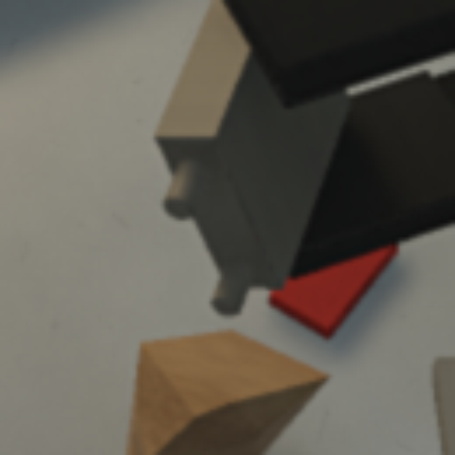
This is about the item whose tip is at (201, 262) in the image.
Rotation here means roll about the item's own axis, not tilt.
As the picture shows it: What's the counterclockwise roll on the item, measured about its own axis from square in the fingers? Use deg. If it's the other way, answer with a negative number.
17.7
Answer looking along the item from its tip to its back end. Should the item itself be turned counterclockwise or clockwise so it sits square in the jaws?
clockwise
